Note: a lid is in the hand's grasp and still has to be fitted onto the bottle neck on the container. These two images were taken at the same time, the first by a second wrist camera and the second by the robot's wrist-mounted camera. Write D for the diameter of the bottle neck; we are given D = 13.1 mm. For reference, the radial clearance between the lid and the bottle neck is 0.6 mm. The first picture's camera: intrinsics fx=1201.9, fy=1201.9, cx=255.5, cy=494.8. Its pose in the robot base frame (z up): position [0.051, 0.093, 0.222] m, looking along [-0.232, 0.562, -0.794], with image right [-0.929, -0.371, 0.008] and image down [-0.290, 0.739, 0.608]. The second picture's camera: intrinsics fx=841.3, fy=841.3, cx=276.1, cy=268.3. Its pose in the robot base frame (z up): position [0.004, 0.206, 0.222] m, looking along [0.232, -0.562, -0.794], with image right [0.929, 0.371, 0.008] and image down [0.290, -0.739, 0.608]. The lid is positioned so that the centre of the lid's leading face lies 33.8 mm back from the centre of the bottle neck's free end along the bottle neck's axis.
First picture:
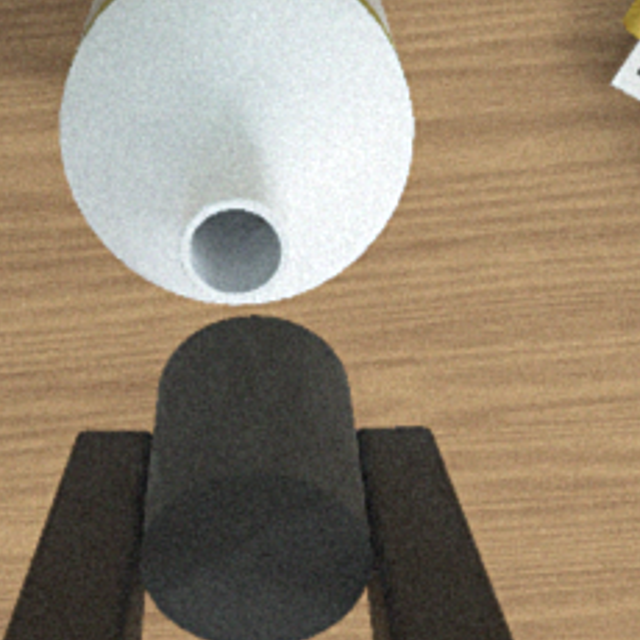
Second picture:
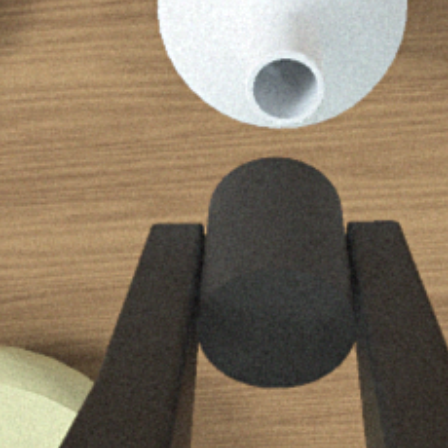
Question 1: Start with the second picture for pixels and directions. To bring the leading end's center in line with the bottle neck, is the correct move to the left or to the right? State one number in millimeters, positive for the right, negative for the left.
2.0

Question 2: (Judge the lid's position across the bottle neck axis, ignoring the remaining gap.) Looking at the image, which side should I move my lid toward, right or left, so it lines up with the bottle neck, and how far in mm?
Right, 2.0 mm

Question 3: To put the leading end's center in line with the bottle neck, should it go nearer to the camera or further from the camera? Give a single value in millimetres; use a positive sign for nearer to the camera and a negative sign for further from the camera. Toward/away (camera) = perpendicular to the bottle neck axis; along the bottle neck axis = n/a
1.8

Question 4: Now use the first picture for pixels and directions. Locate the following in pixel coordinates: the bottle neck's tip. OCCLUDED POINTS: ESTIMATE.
(235, 252)

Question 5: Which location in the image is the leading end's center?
(253, 398)

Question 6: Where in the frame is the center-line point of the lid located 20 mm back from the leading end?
(255, 536)

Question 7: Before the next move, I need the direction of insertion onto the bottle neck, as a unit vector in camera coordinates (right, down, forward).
[-0.01, -0.61, 0.79]

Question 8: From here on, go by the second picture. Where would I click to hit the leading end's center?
(275, 214)

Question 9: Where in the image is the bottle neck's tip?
(285, 89)

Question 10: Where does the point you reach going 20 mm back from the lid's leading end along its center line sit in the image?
(276, 311)

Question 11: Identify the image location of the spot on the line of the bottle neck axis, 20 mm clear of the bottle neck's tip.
(287, 150)

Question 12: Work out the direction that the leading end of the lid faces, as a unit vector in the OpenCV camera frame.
[-0.01, -0.61, 0.79]

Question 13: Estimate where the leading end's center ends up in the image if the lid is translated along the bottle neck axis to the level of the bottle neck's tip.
(273, 99)

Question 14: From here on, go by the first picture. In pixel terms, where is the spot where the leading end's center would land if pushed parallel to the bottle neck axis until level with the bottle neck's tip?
(251, 237)
